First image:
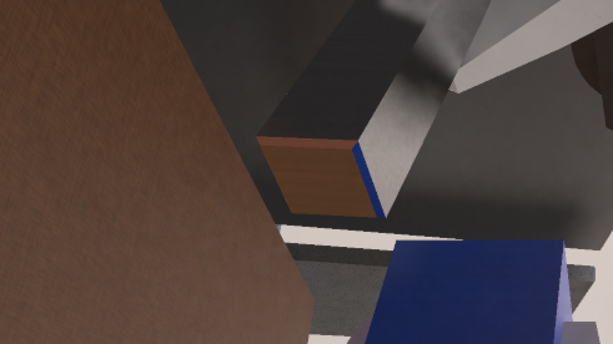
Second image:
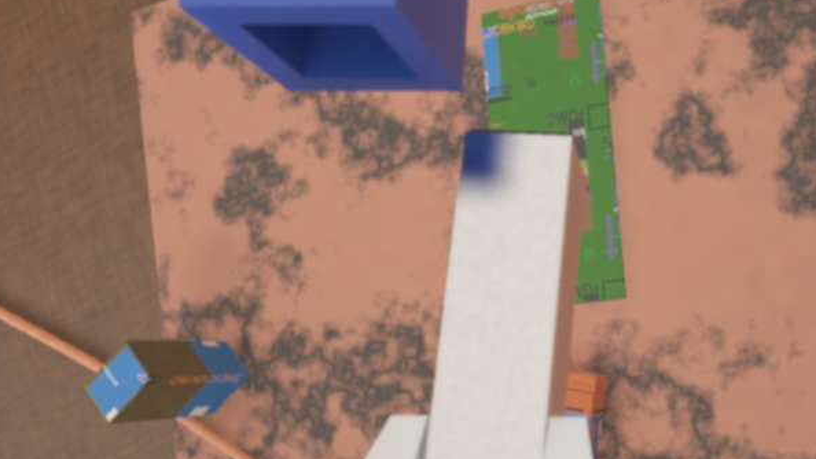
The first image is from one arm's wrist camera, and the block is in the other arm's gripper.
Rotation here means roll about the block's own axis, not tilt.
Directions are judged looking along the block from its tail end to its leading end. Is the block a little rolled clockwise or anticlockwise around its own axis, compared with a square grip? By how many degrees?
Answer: 2° anticlockwise
